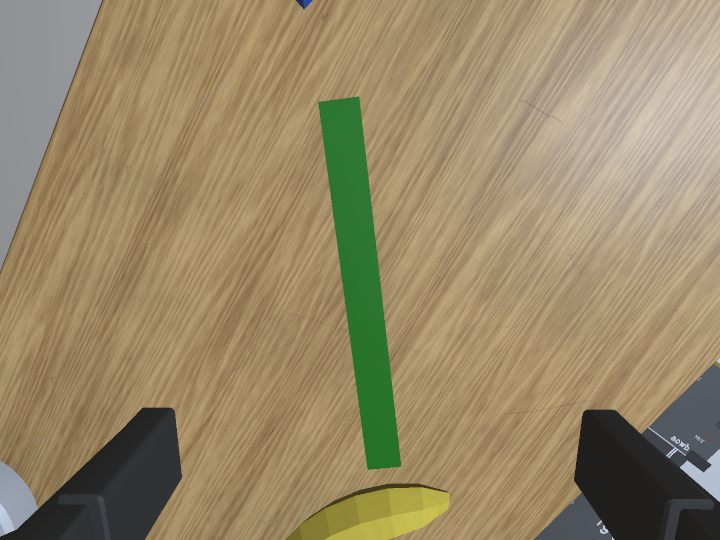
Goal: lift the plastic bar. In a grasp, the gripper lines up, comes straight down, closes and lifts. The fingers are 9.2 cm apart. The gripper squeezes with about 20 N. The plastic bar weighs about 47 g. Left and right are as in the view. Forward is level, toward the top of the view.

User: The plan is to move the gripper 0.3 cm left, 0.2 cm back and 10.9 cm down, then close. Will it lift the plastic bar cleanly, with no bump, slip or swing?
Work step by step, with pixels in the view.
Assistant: Open fingertips: (269, 306) and (458, 307)
Their height above the table: 2.0 cm
Way in: clear.
Between the pads: nothing. They close 0.5 cm short of it.
Answer: No.
